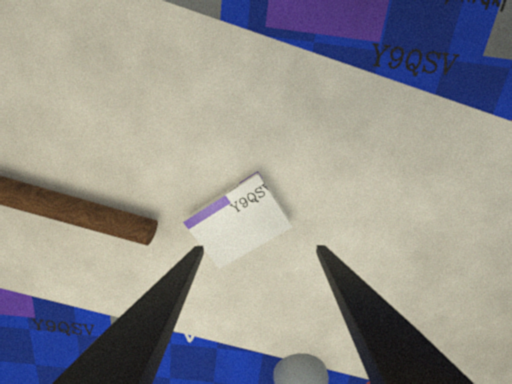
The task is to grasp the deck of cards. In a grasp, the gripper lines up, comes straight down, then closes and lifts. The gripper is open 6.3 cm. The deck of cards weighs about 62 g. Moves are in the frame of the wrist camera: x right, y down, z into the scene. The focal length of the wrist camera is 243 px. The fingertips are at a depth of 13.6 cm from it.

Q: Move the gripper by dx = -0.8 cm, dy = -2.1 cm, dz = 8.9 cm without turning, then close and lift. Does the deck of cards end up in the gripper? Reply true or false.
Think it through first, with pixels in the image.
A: Open fingertips: [215, 204] and [283, 204]
Their height above the table: 0.8 cm
Way in: a finger hits the deck of cards at [214, 205].
Answer: false
